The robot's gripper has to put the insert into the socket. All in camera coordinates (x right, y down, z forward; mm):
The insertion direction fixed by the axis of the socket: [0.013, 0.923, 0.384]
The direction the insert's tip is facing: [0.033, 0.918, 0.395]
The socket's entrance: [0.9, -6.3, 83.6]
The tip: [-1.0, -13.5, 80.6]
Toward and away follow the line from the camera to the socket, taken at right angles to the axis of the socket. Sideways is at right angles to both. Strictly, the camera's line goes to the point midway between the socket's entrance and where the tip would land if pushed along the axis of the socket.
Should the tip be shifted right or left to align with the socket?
right
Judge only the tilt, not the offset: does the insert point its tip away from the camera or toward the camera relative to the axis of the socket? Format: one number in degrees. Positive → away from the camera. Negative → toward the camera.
1
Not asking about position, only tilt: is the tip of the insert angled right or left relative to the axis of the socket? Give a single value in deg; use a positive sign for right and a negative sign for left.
1
